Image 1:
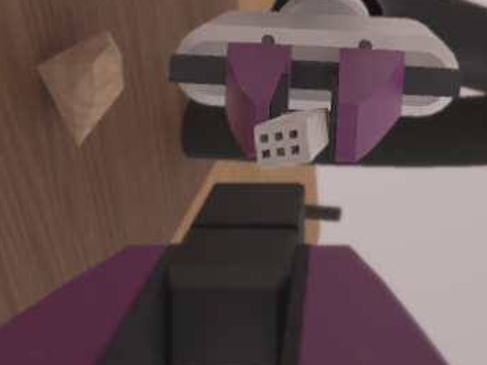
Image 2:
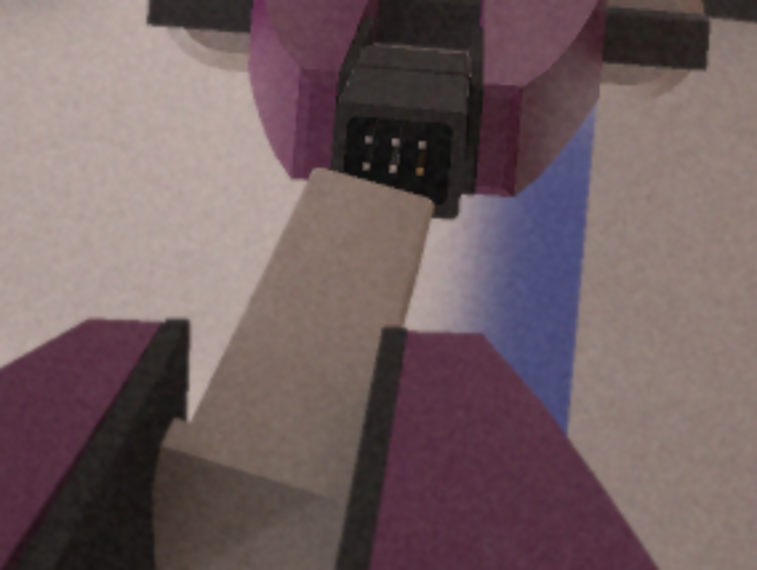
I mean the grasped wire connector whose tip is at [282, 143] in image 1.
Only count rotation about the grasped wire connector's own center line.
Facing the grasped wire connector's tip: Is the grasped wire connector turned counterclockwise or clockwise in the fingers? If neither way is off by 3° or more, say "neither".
Counterclockwise

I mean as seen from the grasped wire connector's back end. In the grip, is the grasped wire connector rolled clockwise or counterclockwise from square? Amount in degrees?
11° clockwise

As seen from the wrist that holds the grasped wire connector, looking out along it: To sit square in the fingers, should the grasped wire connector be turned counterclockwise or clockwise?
Counterclockwise

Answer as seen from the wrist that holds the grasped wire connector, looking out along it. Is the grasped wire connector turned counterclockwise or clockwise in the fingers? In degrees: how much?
11° clockwise

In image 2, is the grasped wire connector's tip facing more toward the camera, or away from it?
Away
